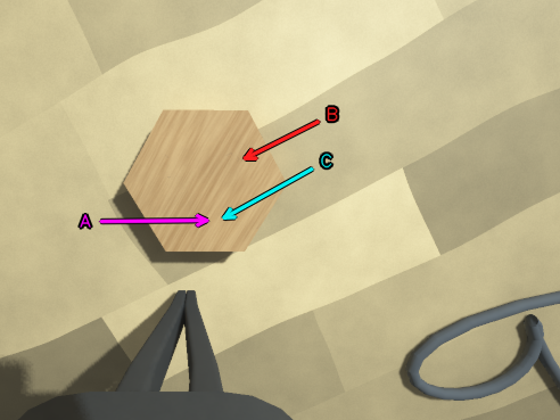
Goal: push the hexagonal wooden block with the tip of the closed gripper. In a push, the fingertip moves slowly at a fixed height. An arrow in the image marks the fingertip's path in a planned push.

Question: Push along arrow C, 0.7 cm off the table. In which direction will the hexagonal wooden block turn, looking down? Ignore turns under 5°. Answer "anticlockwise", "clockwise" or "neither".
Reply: clockwise
